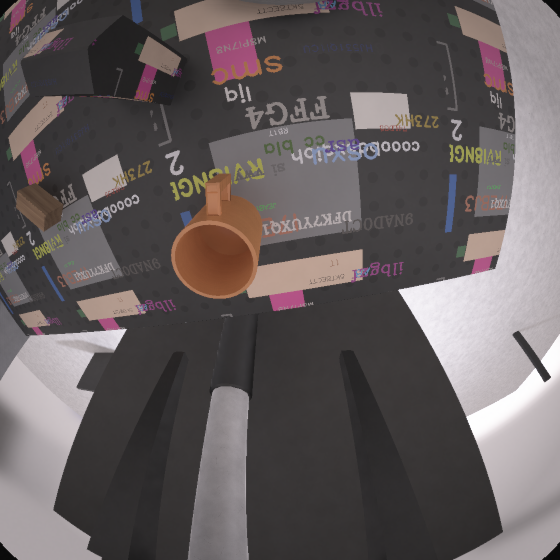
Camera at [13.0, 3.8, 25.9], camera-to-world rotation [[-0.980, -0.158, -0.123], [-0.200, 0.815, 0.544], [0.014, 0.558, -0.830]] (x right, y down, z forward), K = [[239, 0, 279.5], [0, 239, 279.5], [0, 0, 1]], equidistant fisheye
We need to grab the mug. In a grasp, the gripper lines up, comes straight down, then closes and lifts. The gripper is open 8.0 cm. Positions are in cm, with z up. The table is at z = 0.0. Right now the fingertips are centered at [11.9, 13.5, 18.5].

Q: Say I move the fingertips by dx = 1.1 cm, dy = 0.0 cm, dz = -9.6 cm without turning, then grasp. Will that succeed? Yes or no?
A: No

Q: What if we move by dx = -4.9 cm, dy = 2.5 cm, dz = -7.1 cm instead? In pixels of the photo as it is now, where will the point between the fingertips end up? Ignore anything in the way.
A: [319, 313]

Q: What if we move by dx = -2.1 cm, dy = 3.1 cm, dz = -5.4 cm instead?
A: [285, 328]
